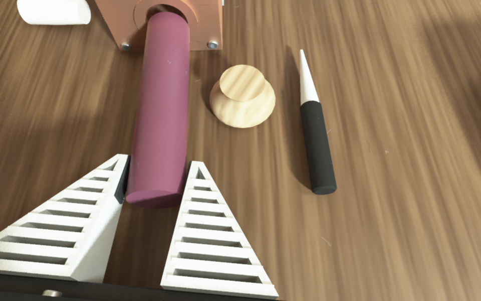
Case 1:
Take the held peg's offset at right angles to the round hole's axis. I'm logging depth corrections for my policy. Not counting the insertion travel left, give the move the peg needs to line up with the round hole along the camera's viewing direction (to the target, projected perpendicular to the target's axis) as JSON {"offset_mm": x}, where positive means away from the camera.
{"offset_mm": -4.1}

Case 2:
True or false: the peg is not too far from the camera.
False

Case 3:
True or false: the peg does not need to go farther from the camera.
True

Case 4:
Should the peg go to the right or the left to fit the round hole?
It should go to the left.

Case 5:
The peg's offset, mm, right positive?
1.8 mm

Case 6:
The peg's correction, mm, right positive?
-1.8 mm

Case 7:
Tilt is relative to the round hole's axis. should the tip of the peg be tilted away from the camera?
no

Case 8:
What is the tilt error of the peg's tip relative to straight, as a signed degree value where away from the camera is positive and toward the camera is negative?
+3°

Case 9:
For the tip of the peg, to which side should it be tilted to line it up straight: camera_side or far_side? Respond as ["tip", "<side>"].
["tip", "camera_side"]
